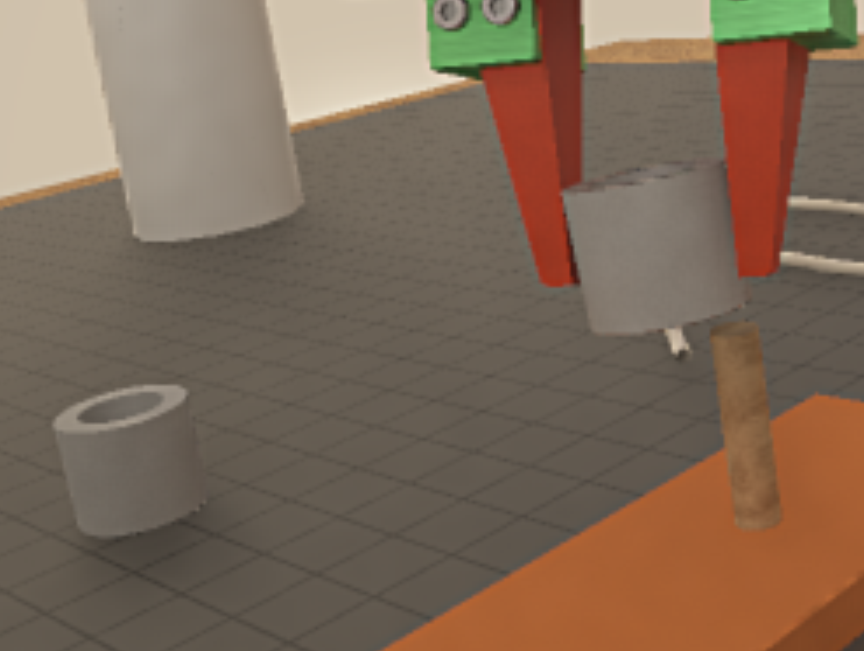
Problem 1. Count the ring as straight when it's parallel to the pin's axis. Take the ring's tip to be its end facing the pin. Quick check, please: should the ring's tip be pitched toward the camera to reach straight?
No

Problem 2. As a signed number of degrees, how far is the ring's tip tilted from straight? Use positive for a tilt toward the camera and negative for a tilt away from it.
+6.1°

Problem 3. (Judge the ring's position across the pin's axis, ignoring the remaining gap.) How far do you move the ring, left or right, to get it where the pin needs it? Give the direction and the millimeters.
9.0 mm right

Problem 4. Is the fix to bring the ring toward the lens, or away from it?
Toward the lens, 3.1 mm.

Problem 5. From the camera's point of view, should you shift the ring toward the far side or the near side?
The near side

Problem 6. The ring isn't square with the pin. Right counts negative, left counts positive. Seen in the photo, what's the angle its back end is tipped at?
3.9°

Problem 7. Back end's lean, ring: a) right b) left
b

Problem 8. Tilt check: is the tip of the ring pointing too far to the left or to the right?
right
